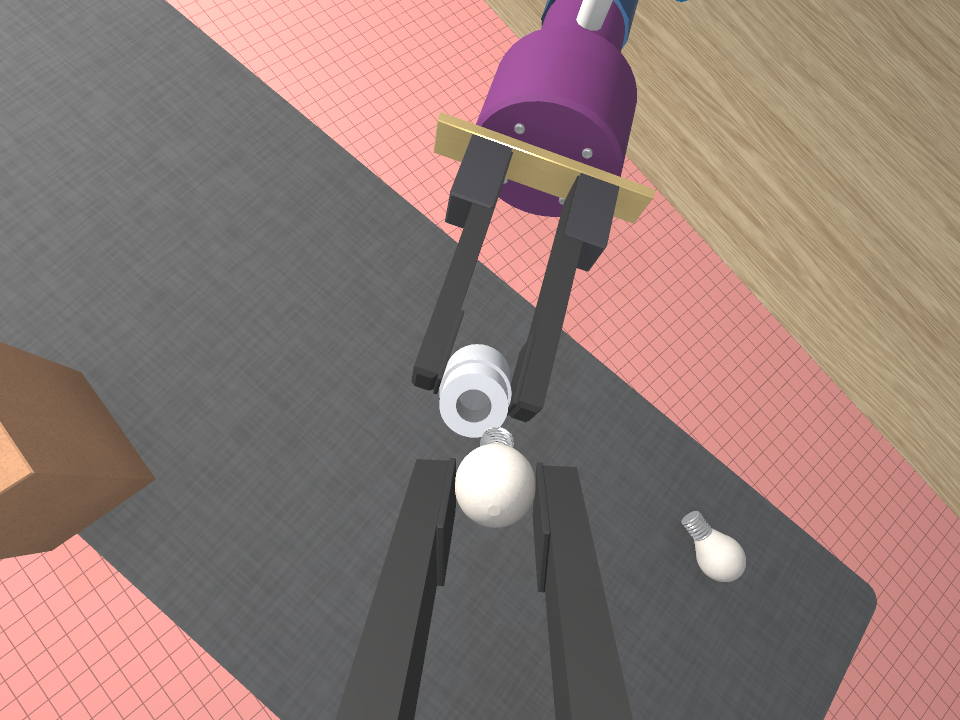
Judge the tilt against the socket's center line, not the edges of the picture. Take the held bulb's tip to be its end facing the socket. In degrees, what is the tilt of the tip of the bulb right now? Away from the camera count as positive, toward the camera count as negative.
-4°
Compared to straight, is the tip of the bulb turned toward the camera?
Yes
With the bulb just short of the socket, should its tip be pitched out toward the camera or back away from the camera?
Back away from the camera
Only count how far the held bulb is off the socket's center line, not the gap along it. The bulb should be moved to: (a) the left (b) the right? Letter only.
a
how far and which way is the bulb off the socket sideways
9.4 mm right
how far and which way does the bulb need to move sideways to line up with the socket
9.4 mm left
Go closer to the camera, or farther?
Closer.
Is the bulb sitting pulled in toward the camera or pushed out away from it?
Pushed out away from the camera, 7.7 mm.
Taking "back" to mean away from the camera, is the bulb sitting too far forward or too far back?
too far back
